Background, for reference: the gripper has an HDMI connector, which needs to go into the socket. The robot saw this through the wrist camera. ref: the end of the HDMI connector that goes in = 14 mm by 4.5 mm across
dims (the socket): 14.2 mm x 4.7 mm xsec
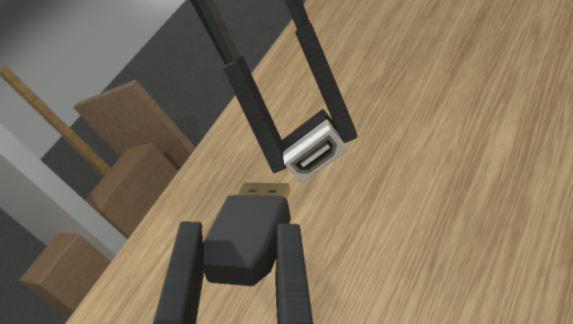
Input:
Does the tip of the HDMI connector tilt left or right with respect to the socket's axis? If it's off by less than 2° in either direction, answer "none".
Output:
right
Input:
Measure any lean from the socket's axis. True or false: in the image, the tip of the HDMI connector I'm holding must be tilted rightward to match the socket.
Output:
False
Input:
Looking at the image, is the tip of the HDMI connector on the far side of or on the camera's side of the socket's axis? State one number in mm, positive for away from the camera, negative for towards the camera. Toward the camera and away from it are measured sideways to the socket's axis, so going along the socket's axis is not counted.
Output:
-2.9
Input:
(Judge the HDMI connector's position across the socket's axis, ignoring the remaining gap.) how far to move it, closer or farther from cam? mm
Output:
farther, 2.9 mm
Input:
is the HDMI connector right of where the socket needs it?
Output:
no
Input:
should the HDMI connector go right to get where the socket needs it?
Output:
yes
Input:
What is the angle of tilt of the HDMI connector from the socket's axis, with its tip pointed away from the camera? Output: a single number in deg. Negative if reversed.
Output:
-11
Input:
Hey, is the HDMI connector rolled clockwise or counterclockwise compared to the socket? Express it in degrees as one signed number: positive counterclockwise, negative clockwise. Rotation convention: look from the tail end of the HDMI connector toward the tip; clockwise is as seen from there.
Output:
-30
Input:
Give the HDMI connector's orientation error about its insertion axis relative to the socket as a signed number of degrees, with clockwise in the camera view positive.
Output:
30°
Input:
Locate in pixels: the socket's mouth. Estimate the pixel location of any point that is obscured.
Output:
(315, 156)
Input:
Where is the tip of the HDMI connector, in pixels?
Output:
(267, 188)
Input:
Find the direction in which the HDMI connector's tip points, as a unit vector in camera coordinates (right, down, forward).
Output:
[0.28, -0.64, 0.71]
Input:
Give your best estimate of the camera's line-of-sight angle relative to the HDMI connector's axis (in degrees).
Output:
41
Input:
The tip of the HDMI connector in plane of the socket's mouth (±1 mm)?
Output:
no
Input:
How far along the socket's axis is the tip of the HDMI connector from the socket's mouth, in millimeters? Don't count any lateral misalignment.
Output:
26.2 mm
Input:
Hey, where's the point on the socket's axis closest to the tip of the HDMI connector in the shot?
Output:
(323, 189)
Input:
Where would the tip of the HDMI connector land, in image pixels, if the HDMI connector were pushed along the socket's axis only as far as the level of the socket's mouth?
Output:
(266, 156)
